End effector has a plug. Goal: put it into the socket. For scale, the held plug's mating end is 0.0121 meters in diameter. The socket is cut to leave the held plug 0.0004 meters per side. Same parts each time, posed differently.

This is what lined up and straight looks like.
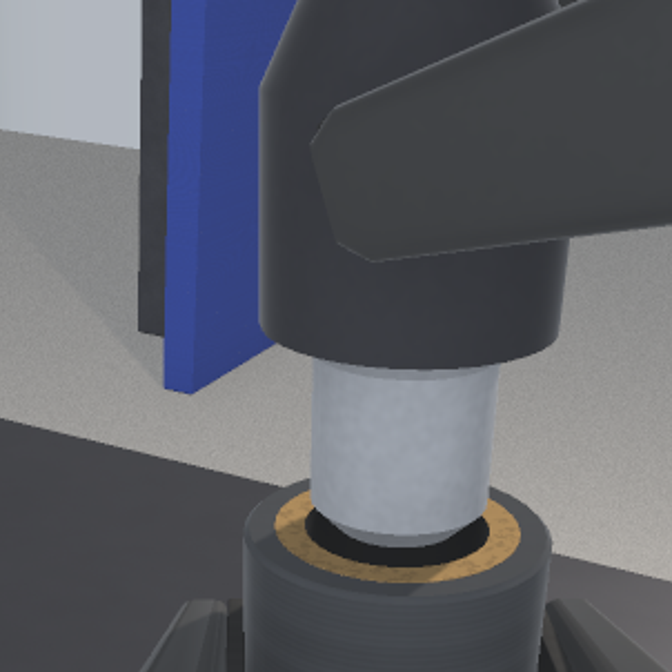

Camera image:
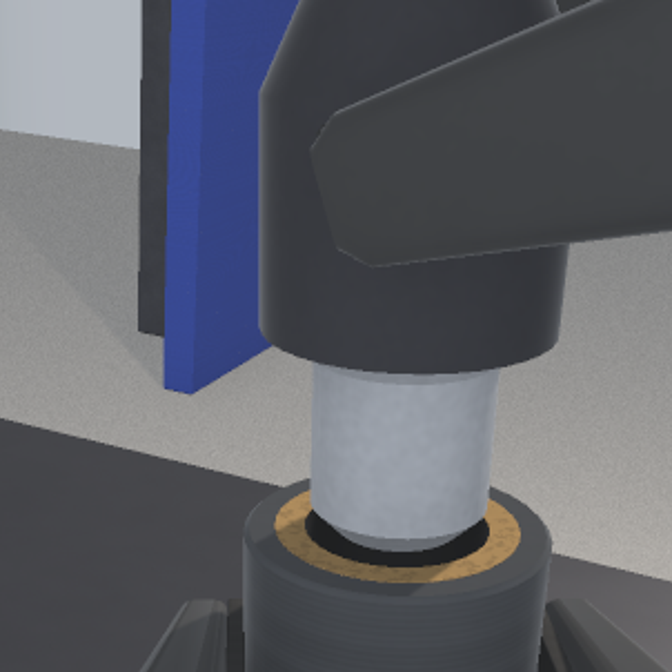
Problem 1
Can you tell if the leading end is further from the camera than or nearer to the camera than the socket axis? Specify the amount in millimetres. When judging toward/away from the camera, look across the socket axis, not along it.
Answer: 0.1 mm nearer
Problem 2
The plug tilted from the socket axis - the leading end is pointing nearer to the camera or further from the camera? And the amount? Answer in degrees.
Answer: 0 degrees
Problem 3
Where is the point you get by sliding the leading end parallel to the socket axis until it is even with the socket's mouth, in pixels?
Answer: [396, 526]

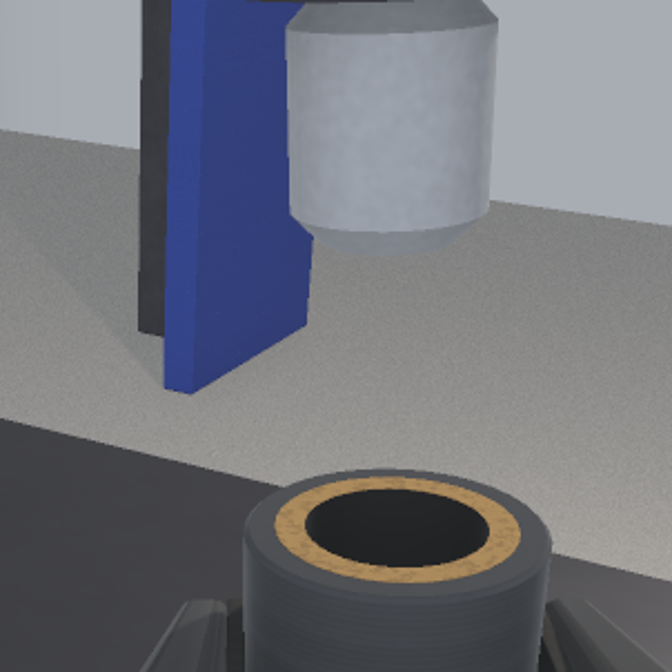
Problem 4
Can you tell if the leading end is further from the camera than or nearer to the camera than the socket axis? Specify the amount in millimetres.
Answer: 0.5 mm nearer
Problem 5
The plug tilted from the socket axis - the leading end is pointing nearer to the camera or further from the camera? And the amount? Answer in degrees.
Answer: 1 degree further
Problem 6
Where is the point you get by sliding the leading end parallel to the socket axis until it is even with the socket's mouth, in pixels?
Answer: [374, 528]

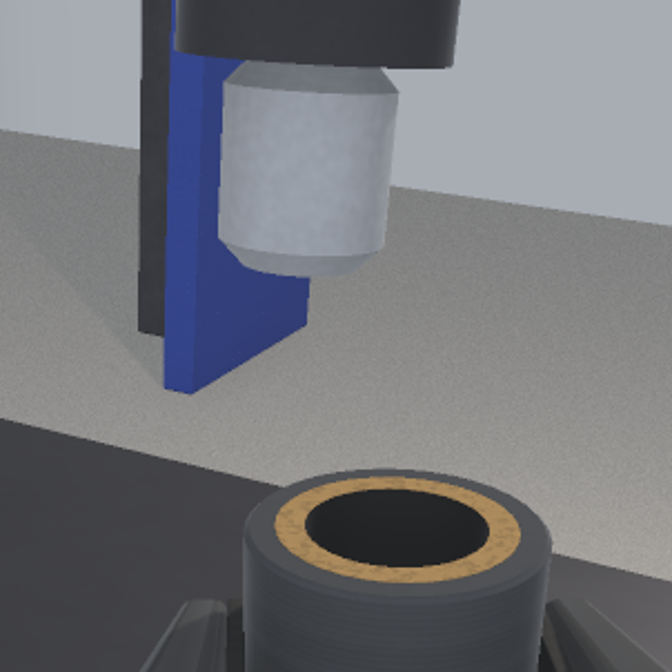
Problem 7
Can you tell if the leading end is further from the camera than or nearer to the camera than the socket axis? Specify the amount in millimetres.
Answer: 12.8 mm further
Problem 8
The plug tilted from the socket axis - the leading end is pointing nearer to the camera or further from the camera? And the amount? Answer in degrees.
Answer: 3 degrees nearer
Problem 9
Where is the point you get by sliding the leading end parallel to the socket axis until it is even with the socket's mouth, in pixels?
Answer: [296, 453]

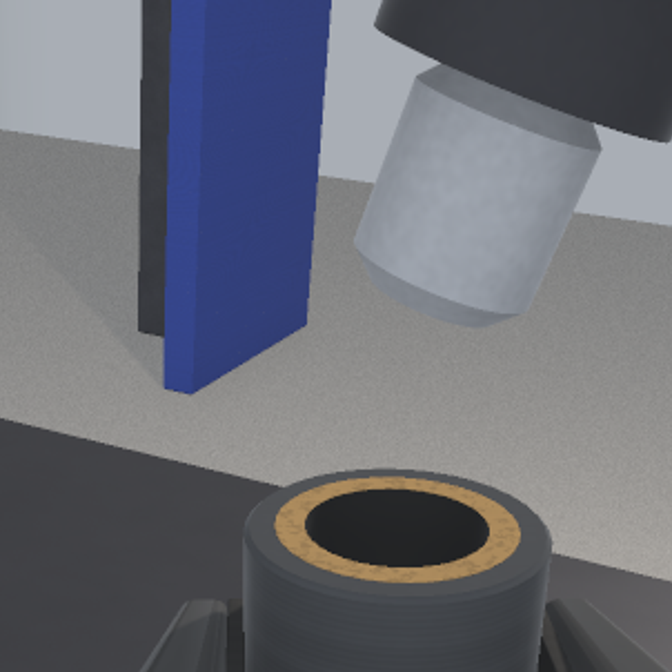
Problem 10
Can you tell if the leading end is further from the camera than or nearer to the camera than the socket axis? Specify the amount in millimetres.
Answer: 2.3 mm further
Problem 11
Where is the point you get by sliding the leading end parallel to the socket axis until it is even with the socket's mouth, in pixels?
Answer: [416, 513]

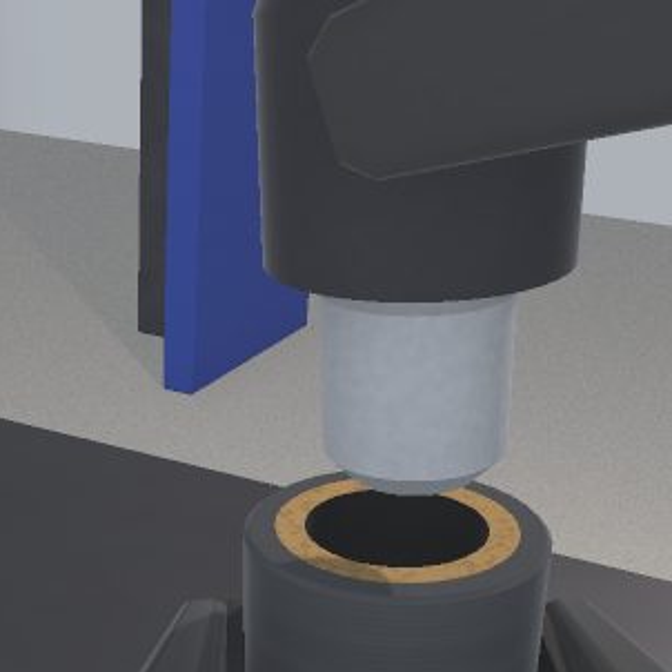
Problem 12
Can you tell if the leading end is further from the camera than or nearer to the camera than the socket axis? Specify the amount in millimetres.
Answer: 1.4 mm nearer
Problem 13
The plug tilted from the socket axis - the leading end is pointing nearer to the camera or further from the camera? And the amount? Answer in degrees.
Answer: 1 degree further
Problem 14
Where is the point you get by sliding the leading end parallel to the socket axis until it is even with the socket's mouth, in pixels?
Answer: [409, 535]

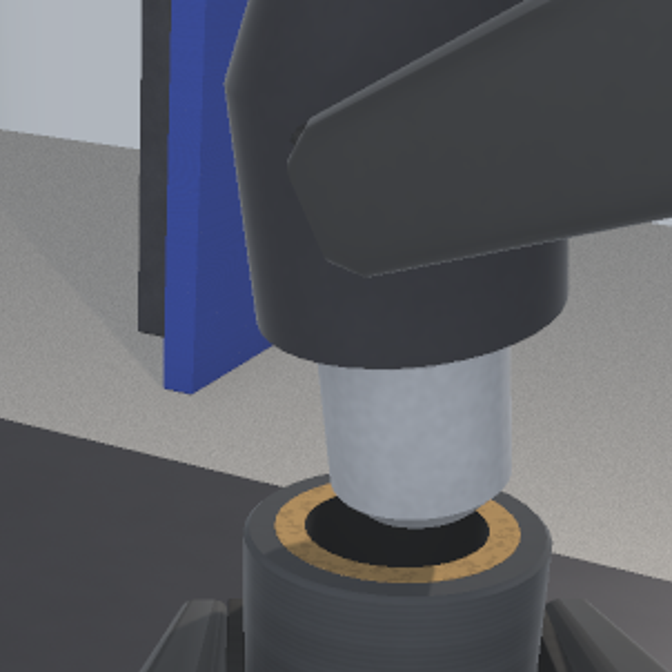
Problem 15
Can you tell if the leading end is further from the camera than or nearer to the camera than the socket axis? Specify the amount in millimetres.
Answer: 0.6 mm nearer
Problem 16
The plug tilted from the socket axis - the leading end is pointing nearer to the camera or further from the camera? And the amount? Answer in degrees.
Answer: 8 degrees further
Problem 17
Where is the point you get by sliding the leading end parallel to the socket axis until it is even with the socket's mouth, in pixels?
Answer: [419, 530]

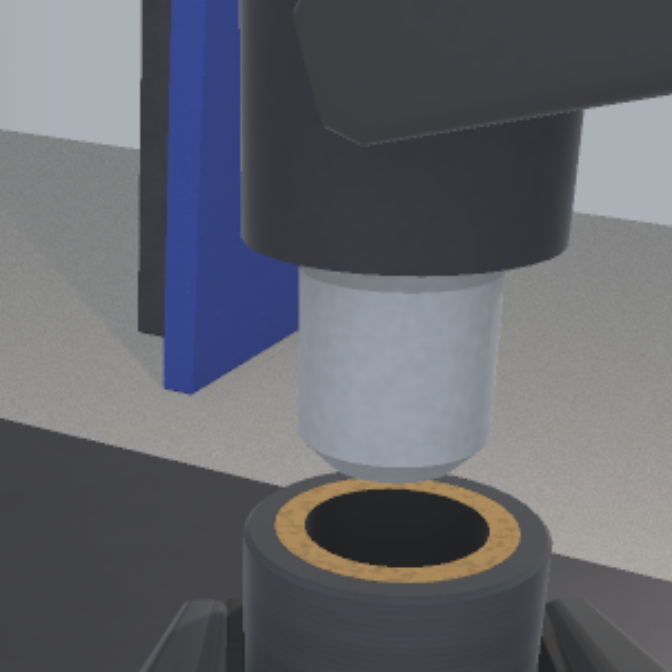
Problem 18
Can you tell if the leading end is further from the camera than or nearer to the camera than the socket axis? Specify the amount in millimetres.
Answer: 4.4 mm nearer
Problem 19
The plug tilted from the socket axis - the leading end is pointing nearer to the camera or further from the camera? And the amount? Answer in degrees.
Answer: 0 degrees
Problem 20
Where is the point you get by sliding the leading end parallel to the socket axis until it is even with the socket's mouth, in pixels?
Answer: [386, 553]
